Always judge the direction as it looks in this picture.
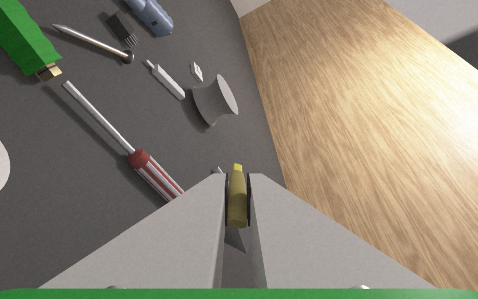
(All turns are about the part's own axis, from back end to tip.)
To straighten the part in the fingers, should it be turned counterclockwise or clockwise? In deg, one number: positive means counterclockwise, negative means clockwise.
+15.5
